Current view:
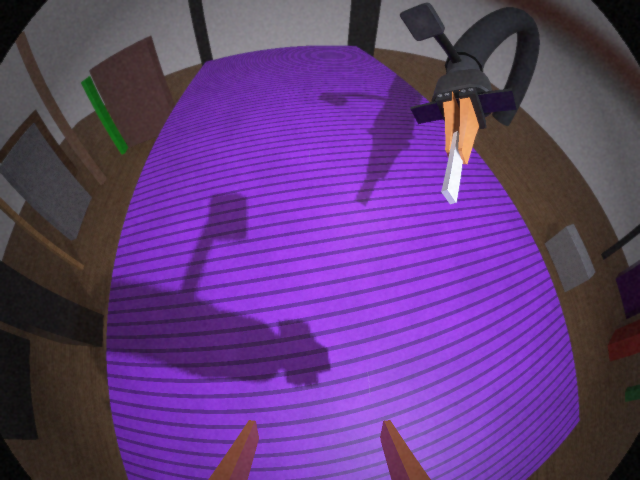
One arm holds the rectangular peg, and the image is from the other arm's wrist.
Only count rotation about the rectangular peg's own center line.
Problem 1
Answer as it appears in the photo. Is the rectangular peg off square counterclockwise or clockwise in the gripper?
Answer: counterclockwise
